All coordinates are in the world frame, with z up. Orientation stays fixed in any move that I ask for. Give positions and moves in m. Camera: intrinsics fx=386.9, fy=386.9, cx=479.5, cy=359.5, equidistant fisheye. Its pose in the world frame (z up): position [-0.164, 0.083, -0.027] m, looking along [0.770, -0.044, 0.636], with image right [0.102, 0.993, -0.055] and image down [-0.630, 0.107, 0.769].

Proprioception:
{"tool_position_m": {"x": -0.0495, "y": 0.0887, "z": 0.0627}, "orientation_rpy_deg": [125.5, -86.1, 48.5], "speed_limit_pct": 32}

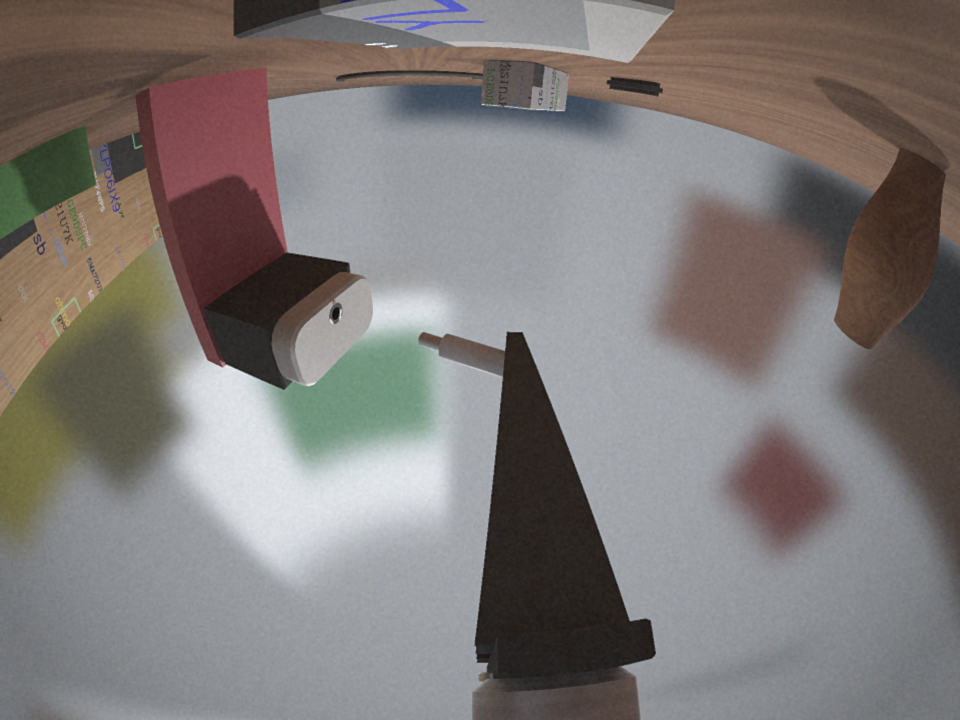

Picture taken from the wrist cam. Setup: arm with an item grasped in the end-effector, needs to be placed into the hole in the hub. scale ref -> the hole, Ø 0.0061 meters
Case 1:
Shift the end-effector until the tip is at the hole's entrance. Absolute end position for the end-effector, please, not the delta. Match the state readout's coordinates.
{"x": -0.0370, "y": 0.0465, "z": 0.0631}
